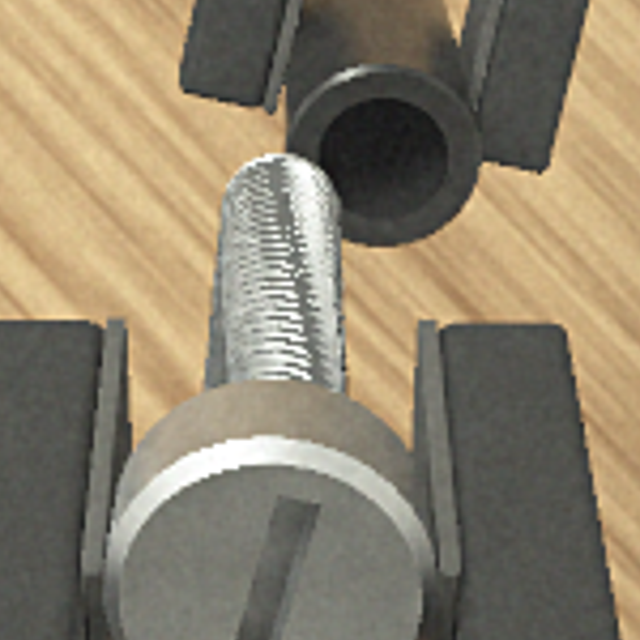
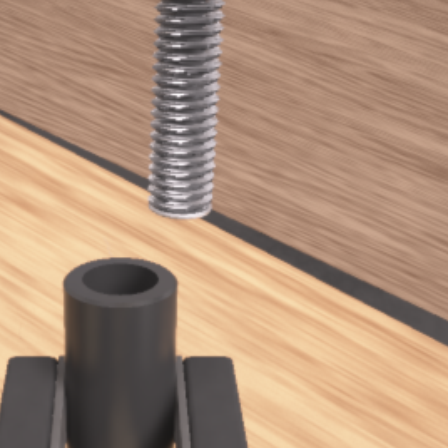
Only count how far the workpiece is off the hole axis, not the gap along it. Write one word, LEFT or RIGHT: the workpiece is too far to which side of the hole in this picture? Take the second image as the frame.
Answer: RIGHT

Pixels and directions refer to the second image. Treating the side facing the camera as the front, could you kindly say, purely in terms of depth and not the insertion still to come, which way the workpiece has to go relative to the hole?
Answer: Toward the front

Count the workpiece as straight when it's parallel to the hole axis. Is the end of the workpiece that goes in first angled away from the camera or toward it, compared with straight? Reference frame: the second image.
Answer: away
